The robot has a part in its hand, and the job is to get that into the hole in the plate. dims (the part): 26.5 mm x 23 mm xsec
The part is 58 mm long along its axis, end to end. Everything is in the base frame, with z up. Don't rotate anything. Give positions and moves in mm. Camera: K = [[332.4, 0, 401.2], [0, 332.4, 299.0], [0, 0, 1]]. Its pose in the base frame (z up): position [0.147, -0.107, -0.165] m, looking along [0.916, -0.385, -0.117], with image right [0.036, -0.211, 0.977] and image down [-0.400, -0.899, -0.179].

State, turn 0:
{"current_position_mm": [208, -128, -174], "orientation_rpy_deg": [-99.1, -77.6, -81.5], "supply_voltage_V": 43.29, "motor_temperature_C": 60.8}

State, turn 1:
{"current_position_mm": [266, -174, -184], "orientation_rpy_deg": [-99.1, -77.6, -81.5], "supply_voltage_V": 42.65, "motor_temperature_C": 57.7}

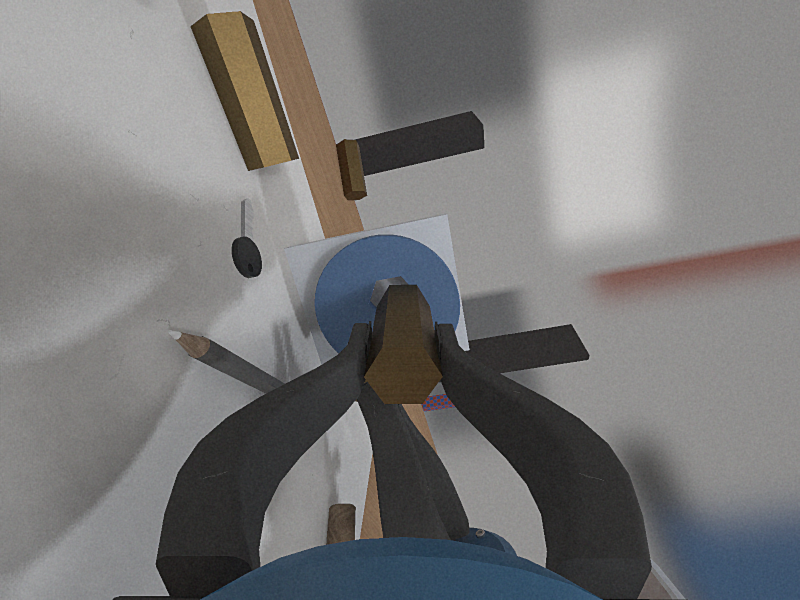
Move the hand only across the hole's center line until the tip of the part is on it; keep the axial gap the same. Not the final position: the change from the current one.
[0, 0, -6]
